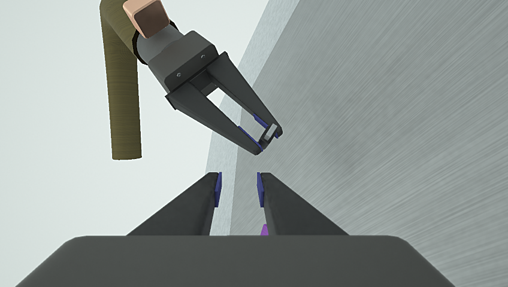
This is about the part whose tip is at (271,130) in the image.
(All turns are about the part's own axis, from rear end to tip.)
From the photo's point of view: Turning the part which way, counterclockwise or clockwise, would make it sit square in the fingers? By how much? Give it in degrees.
clockwise, 17°
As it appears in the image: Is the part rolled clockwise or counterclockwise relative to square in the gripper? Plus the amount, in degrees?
counterclockwise, 17°
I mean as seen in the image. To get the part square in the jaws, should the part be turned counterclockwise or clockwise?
clockwise
